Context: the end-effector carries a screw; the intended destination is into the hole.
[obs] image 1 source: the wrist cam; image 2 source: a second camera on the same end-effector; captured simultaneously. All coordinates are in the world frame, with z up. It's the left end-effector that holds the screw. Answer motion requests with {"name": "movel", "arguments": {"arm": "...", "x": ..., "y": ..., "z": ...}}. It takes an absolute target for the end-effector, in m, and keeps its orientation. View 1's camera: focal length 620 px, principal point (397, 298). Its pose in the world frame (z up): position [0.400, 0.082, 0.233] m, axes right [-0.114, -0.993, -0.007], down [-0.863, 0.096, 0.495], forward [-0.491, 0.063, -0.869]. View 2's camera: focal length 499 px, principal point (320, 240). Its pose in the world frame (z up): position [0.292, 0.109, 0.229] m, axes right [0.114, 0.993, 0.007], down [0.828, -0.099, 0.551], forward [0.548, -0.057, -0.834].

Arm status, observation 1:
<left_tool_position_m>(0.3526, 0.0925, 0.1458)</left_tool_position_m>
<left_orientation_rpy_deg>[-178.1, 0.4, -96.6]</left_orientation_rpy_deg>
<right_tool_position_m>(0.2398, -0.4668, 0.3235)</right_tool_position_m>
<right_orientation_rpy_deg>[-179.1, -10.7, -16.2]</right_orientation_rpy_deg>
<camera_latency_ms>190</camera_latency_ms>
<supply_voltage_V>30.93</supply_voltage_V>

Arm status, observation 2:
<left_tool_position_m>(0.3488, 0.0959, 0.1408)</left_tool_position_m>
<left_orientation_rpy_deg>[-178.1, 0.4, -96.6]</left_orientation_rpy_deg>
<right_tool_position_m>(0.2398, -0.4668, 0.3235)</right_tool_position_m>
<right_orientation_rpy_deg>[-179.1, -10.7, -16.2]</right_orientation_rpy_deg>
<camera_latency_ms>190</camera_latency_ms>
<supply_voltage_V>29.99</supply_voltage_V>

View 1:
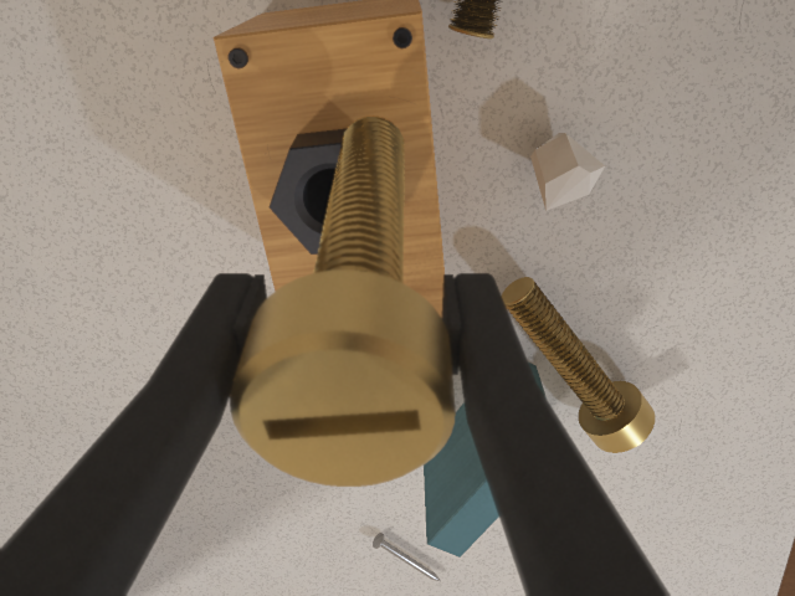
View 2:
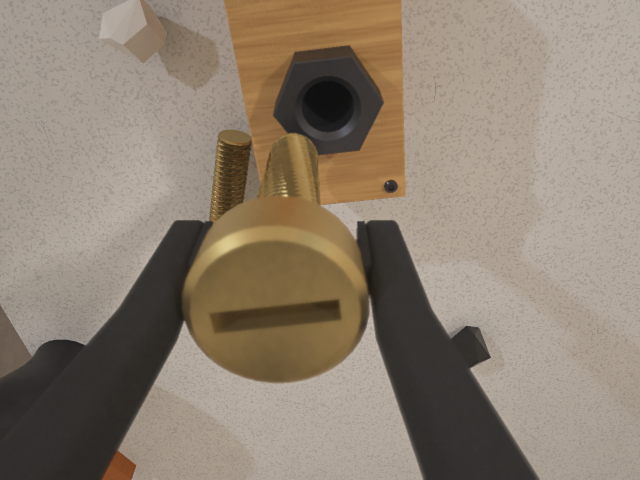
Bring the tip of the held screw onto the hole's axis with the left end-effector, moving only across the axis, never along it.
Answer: {"name": "movel", "arguments": {"arm": "left", "x": 0.3349, "y": 0.1085, "z": 0.1408}}
